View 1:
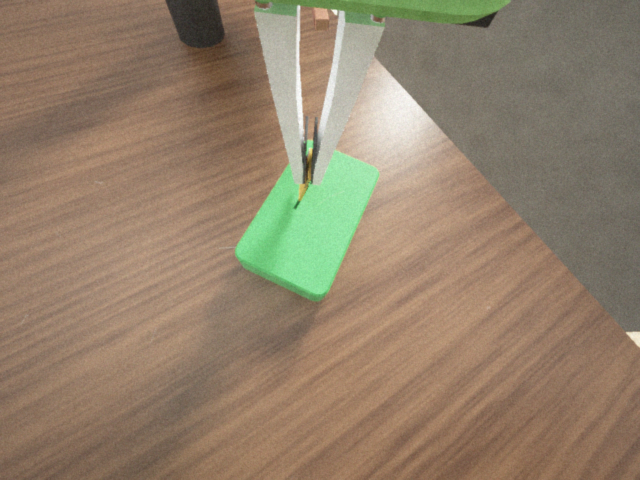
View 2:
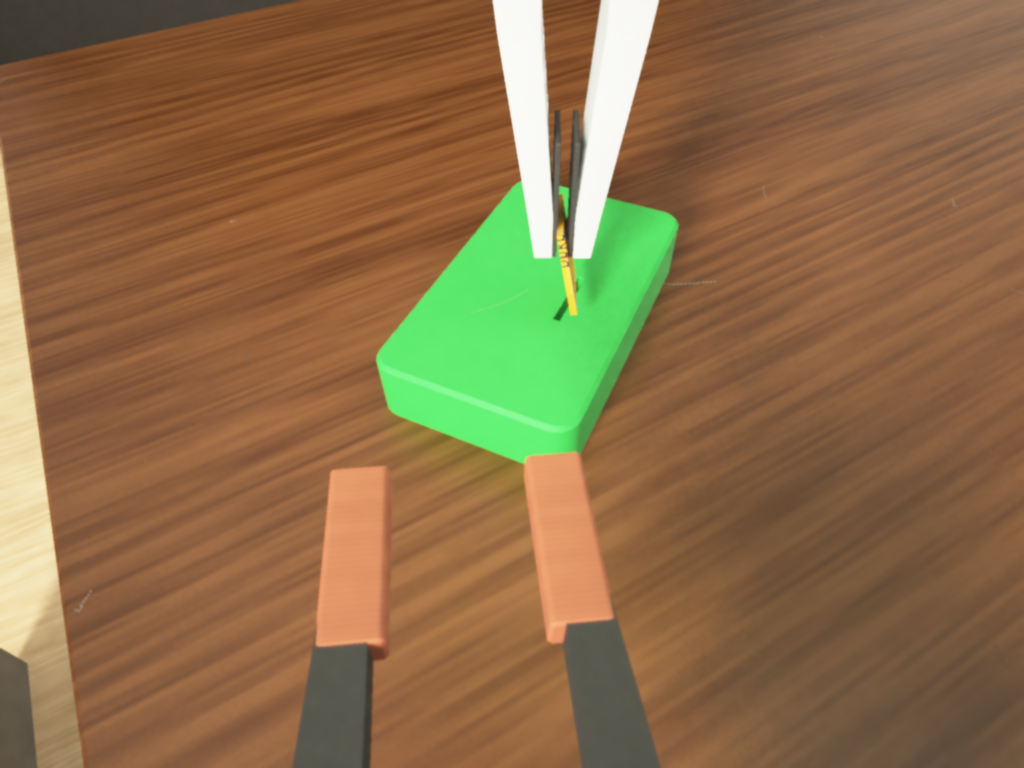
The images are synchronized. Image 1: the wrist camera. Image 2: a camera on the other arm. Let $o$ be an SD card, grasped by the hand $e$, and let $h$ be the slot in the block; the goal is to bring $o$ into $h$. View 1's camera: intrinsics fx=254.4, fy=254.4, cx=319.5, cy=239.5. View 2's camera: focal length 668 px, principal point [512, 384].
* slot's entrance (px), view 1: [301, 196]
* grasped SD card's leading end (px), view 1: [300, 187]
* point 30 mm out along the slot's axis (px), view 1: [302, 173]
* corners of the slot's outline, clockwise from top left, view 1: [306, 184], [309, 185], [295, 209], [292, 208]
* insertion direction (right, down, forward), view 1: [-0.09, 0.37, 0.93]
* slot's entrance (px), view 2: [569, 298]
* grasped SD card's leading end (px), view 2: [573, 292]
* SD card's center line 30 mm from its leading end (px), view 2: [560, 219]
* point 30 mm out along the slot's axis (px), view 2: [573, 229]
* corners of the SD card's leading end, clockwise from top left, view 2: [569, 272], [575, 271], [577, 314], [570, 315]
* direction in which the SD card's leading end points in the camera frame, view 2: [0.20, 0.68, 0.71]
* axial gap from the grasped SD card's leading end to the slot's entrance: 6.8 mm
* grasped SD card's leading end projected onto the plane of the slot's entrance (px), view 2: [572, 307]
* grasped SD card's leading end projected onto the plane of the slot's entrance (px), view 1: [300, 191]
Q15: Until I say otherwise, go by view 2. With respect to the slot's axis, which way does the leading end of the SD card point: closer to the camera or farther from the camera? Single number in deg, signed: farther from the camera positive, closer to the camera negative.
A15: -2
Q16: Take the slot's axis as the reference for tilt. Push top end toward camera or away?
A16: toward
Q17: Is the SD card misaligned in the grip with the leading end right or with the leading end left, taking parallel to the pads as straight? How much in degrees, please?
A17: right, 10°
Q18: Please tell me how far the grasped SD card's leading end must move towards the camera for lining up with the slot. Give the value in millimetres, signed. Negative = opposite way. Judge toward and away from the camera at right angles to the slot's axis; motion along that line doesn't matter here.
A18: -4.5
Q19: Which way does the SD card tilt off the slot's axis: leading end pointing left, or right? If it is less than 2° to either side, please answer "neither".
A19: right
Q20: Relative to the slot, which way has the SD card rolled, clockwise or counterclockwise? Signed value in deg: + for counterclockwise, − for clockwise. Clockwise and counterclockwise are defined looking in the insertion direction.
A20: 23
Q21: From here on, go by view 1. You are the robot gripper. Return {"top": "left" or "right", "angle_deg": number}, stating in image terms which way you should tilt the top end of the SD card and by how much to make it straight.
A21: {"top": "left", "angle_deg": 10}
